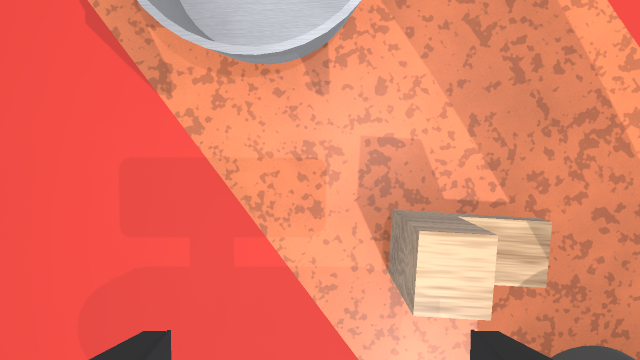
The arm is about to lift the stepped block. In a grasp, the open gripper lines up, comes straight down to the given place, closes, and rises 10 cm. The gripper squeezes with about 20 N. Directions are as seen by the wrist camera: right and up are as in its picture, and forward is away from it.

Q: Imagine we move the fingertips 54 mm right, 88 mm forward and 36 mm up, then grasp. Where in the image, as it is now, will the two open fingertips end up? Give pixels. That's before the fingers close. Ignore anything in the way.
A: (357, 194) and (522, 194)

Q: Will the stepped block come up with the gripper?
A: No
